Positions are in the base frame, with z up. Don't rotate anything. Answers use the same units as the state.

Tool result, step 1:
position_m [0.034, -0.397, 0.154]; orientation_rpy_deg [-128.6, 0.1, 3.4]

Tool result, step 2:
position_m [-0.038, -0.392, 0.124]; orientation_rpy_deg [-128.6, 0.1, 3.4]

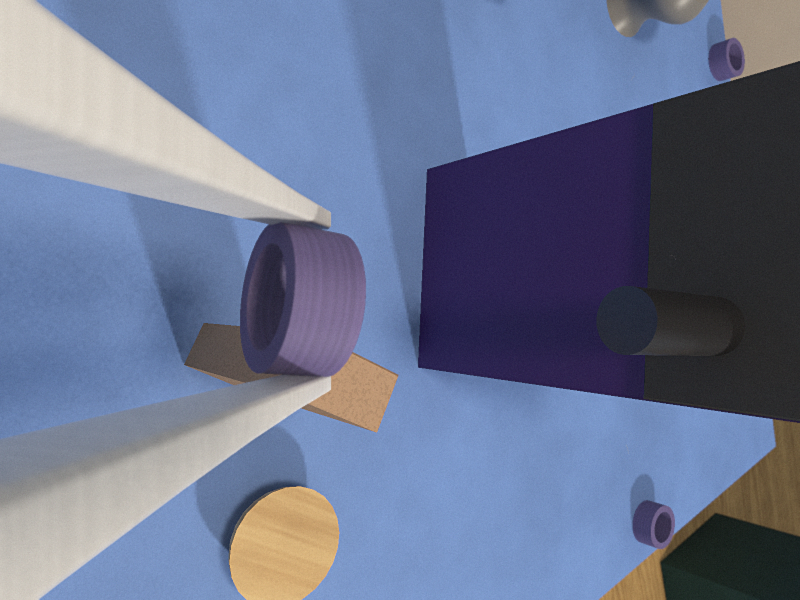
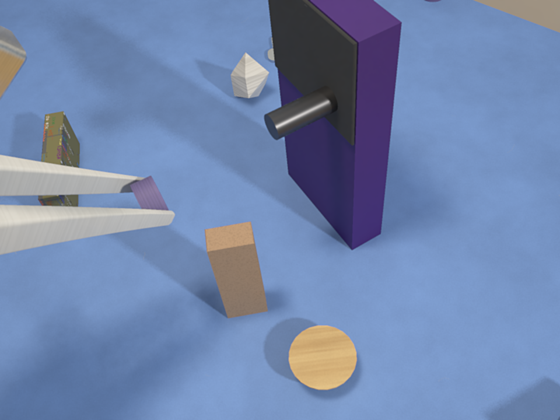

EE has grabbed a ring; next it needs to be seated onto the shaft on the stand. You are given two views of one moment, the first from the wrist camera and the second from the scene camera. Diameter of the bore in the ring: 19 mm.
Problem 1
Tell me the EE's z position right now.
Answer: 0.124 m
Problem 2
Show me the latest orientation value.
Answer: [-128.6, 0.1, 3.4]
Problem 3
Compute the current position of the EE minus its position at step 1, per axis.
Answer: [-0.072, 0.005, -0.030]
